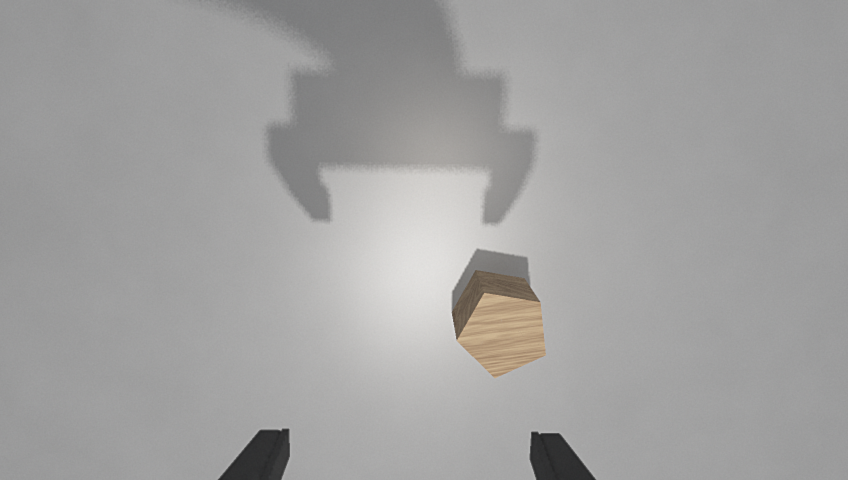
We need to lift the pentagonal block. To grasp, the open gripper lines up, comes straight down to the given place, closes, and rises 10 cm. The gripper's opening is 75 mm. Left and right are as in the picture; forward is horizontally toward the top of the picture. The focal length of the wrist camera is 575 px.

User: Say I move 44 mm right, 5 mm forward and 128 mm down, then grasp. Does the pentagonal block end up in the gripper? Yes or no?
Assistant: Yes
